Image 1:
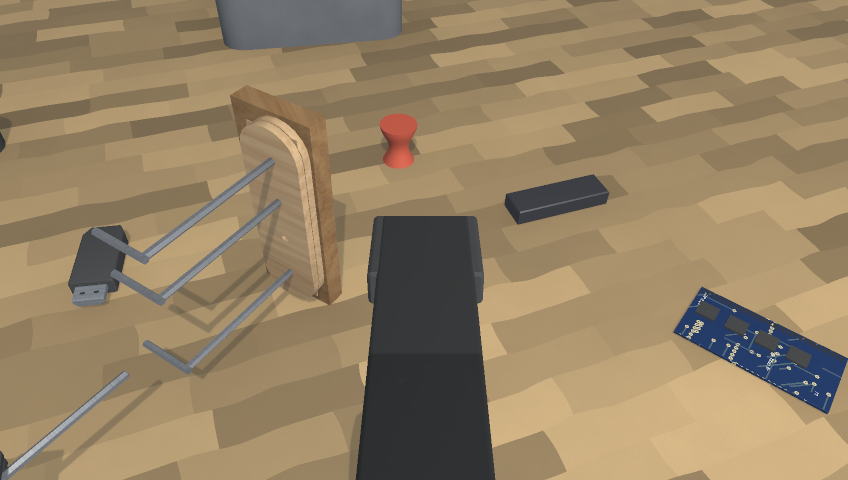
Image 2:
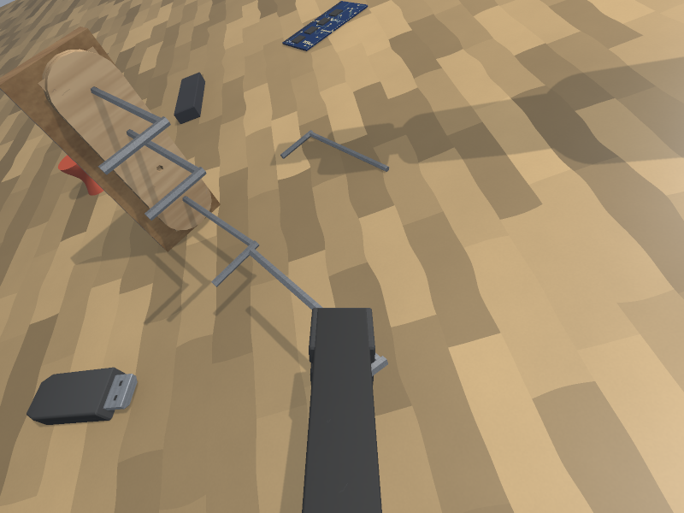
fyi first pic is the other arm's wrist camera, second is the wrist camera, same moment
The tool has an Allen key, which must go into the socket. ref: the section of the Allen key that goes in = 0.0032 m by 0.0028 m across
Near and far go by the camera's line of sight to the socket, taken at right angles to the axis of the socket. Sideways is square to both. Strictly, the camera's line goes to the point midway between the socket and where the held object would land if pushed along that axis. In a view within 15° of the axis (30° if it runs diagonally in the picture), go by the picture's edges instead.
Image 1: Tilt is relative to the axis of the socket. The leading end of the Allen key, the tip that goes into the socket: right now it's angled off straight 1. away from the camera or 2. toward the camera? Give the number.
2
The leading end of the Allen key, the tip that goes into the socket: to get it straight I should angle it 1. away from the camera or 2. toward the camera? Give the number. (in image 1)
1
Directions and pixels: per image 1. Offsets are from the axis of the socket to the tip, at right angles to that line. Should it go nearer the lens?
Yes
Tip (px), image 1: [127, 373]
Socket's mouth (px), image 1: [285, 238]
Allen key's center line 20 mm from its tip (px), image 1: [78, 413]
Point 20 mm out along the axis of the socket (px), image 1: [253, 266]
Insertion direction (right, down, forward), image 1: [0.53, -0.58, 0.62]
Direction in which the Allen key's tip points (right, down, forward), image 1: [0.58, -0.58, 0.56]
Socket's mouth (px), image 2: [159, 168]
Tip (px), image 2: [251, 251]
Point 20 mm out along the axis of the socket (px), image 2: [179, 180]
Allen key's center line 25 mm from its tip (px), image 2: [291, 286]
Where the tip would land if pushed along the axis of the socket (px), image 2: [157, 186]
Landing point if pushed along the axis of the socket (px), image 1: [275, 243]
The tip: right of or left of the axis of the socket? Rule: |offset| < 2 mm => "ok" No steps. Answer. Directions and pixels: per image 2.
Left
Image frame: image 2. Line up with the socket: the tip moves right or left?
Right
